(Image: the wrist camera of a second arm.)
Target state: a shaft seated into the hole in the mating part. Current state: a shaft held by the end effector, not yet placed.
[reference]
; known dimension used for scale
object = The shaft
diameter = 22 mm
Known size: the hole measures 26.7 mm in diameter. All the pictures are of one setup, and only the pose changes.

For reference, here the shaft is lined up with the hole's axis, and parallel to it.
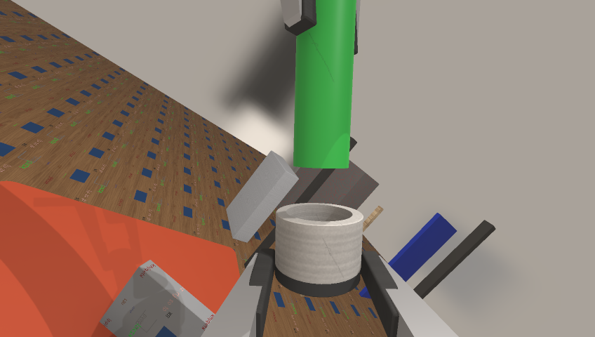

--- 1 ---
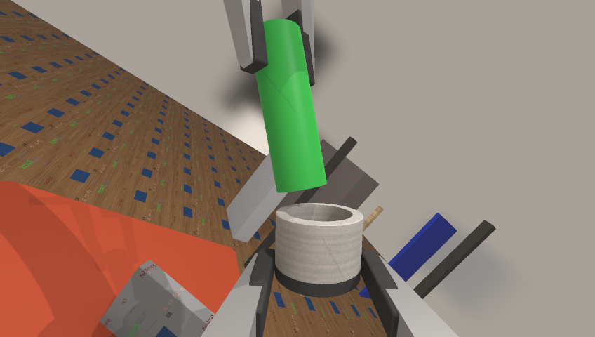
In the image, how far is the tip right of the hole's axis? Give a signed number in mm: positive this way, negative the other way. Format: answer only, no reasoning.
-7.5

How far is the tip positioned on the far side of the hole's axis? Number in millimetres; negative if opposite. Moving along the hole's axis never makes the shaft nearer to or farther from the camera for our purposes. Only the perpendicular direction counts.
6.7

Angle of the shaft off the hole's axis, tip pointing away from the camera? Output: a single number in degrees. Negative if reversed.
-3

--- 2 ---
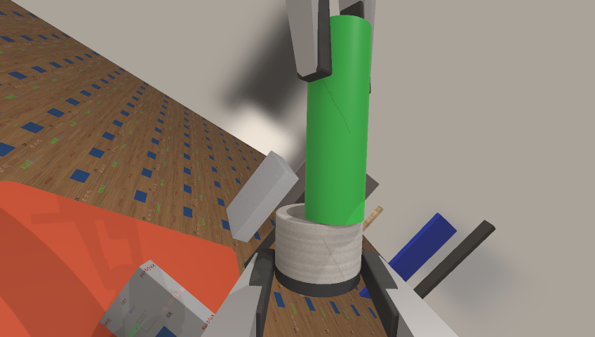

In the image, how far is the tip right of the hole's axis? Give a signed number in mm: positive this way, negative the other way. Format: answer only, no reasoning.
5.8

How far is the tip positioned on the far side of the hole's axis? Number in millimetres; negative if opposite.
-7.1

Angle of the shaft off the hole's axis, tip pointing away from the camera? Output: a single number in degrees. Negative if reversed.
-1

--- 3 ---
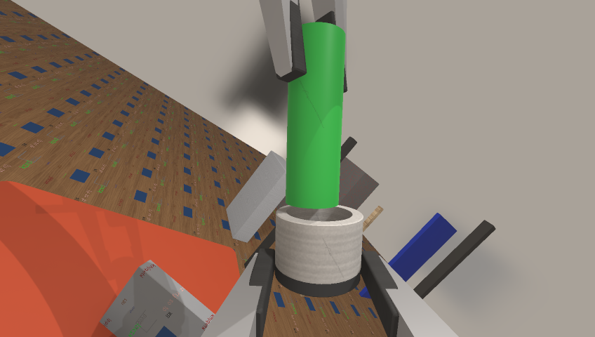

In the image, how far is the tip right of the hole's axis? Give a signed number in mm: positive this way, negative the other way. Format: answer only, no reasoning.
-3.1

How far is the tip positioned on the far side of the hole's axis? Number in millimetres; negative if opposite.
2.6

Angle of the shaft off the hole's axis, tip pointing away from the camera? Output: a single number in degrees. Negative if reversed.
0

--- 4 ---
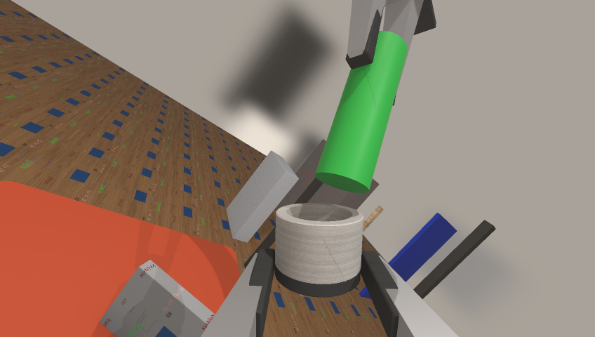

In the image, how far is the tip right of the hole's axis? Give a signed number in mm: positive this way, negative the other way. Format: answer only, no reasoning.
8.4

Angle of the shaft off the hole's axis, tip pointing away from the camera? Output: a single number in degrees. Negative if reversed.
-21

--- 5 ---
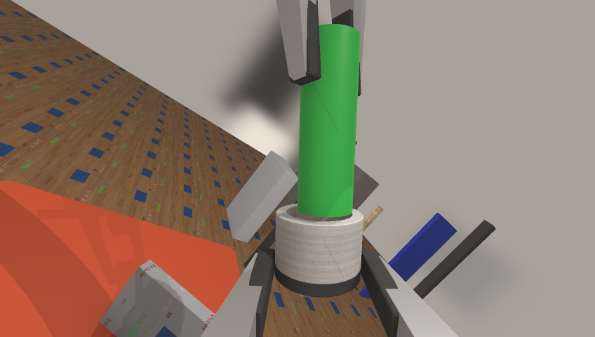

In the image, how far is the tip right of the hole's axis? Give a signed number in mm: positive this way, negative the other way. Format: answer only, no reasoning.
2.2

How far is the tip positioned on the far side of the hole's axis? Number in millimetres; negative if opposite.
-0.2

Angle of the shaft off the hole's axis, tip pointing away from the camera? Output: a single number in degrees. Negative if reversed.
0

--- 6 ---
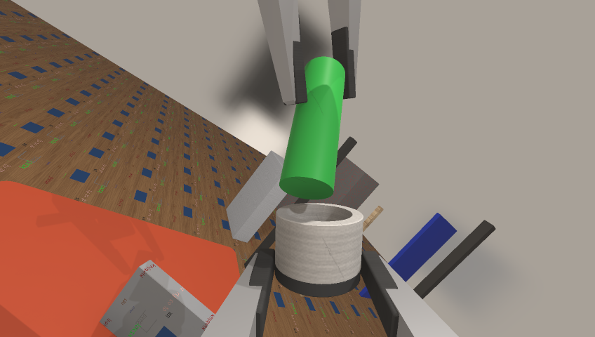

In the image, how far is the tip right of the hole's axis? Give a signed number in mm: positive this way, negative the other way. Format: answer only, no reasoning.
-5.6

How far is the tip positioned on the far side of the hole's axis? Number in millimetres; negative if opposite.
-0.7

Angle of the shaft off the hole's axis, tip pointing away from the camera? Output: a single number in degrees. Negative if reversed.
-32

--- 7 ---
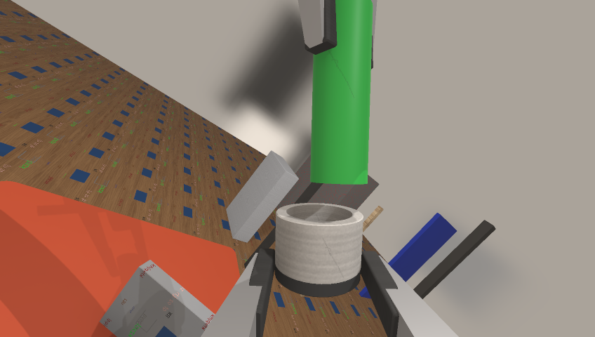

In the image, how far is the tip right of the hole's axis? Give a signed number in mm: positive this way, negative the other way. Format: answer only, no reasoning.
7.2

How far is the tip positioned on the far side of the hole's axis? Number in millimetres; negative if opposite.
-1.9

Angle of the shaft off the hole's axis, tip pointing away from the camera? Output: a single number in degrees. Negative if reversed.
-4
